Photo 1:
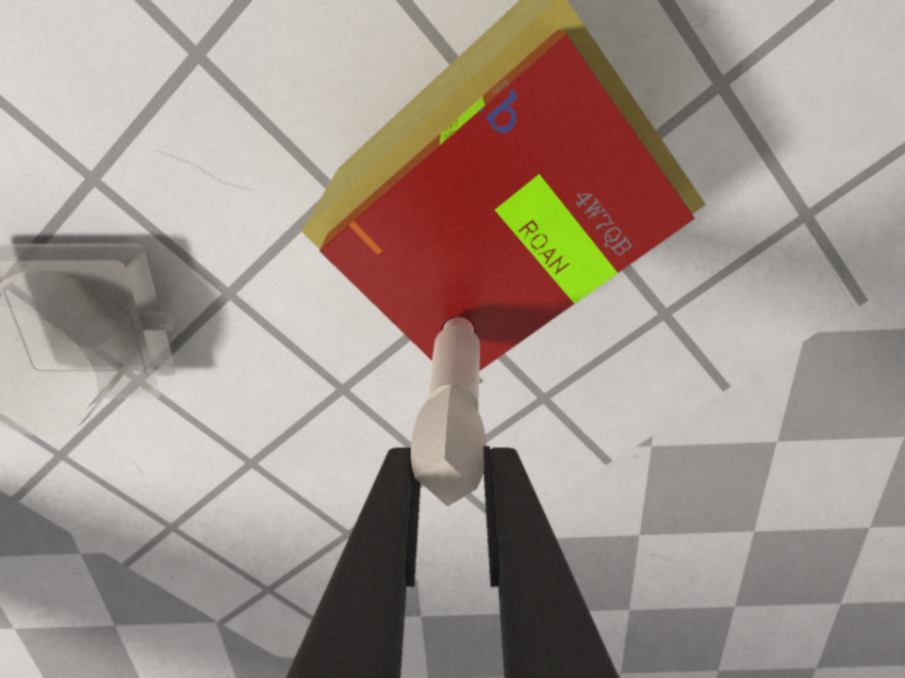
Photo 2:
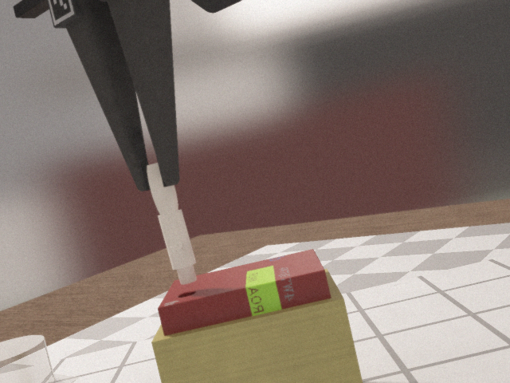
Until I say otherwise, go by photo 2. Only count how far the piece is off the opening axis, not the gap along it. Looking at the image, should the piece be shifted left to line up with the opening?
Yes
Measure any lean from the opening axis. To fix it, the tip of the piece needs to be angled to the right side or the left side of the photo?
It needs to be angled to the left side.
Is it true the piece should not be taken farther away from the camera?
Yes
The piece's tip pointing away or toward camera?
toward
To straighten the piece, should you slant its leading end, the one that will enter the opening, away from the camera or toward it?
away
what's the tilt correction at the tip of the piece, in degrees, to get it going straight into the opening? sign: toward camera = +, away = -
-2°
